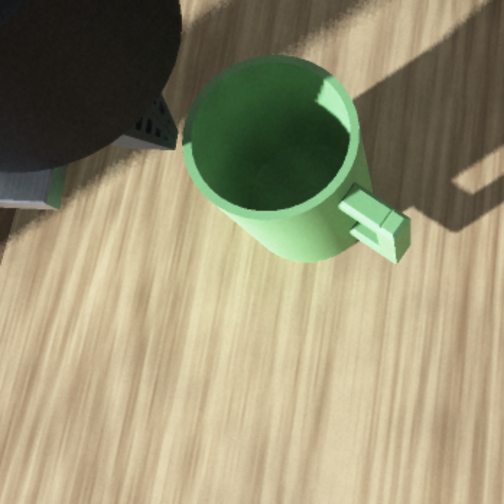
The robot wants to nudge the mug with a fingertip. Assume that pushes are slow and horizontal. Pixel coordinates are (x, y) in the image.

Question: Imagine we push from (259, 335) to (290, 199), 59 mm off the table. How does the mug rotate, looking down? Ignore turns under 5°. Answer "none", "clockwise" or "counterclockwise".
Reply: none
